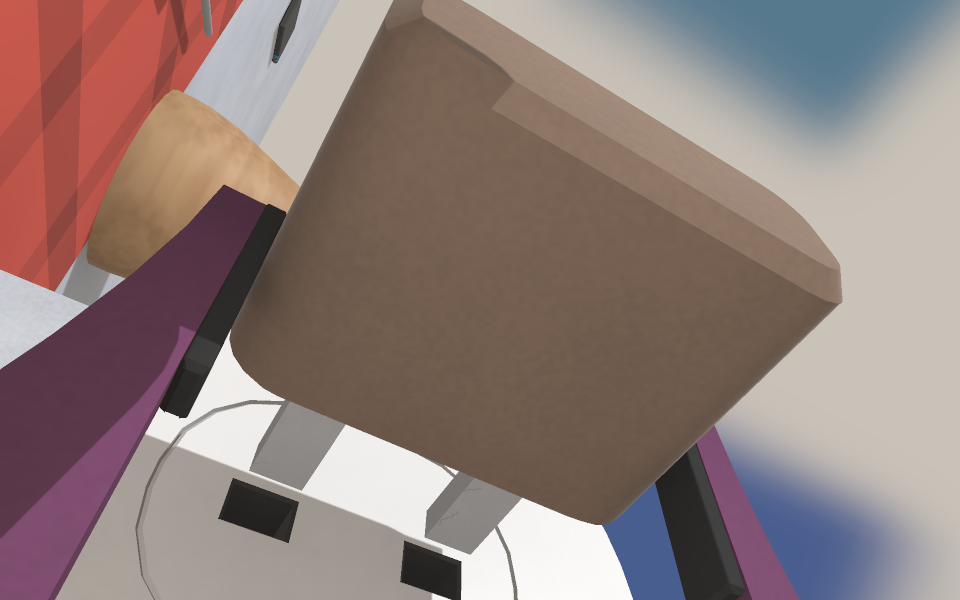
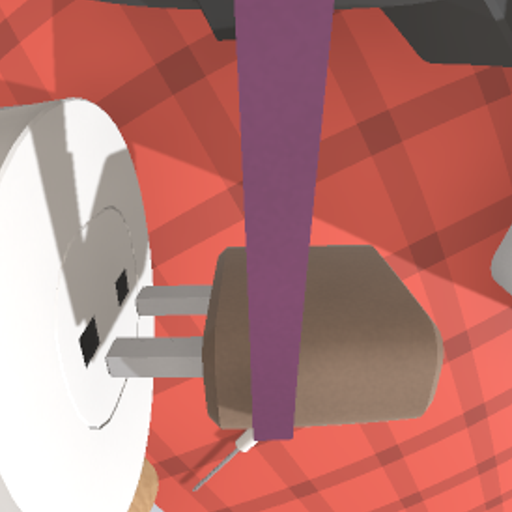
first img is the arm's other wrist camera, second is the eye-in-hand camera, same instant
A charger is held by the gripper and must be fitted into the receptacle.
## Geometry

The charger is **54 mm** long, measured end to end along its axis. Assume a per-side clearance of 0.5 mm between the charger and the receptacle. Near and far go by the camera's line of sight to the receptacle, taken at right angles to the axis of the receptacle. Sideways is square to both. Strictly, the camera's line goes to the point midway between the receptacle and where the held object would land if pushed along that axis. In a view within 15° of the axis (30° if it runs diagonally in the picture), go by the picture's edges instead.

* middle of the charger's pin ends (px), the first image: (365, 503)
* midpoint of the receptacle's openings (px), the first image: (349, 541)
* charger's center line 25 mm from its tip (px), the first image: (470, 361)
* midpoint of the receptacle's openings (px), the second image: (107, 311)
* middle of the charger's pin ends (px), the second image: (126, 325)
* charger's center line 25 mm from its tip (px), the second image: (254, 323)
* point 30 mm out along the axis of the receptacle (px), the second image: (263, 308)
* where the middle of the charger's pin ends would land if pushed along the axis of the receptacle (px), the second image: (110, 325)
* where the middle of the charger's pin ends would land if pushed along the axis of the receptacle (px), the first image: (353, 519)
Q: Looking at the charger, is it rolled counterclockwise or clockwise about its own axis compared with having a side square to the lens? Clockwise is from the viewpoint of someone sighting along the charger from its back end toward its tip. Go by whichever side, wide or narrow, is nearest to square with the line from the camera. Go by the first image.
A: counterclockwise
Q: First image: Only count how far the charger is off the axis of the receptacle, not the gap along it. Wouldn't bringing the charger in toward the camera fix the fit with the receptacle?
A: Yes
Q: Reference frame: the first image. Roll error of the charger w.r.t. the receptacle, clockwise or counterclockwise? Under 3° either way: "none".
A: none
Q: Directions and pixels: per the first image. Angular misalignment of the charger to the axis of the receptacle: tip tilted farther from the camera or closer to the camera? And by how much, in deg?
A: 0°
